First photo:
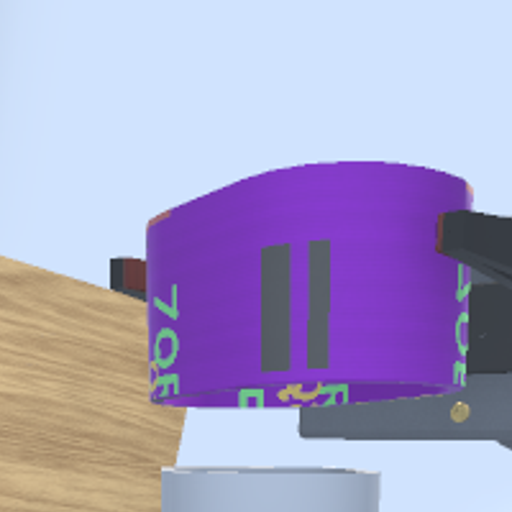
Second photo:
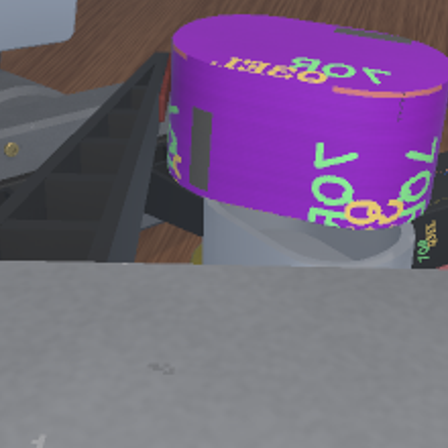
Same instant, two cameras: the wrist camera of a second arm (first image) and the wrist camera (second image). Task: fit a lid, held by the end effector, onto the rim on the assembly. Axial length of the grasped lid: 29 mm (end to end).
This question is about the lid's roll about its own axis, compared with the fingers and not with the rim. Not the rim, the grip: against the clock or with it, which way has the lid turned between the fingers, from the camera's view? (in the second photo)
with
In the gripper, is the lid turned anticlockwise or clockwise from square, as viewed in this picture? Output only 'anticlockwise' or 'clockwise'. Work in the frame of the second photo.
clockwise
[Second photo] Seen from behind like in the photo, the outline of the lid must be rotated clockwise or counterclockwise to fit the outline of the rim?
clockwise
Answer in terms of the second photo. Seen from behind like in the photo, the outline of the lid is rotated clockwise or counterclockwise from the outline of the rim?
counterclockwise
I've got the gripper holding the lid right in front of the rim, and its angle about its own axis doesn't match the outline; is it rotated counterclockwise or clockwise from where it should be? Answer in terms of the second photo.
It's rotated 32° counterclockwise from where it should be.
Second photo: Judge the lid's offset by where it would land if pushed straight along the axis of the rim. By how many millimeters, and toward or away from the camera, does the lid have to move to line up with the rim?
5.9 mm away from the camera.
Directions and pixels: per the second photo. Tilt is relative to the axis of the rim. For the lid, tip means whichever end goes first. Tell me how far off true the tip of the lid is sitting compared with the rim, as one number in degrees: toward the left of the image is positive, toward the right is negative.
2°
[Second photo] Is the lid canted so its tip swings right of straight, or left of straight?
Left
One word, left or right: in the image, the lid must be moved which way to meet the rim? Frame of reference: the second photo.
right
